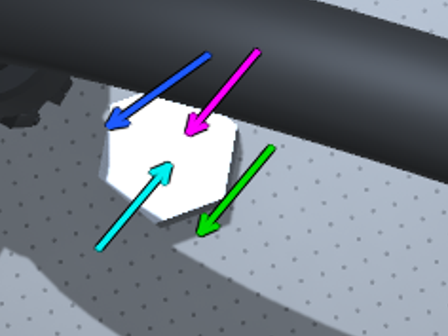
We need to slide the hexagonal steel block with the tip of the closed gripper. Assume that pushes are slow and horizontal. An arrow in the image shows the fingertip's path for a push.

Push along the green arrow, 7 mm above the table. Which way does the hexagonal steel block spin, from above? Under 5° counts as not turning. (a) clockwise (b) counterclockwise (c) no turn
a
